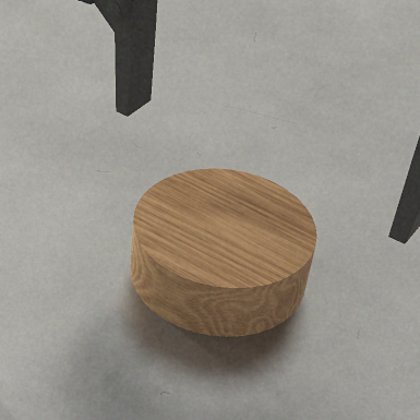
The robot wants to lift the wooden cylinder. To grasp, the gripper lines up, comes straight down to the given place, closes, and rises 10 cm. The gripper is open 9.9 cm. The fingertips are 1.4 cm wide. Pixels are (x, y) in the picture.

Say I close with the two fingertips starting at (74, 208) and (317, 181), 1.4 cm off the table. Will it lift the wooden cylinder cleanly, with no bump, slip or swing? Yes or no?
No
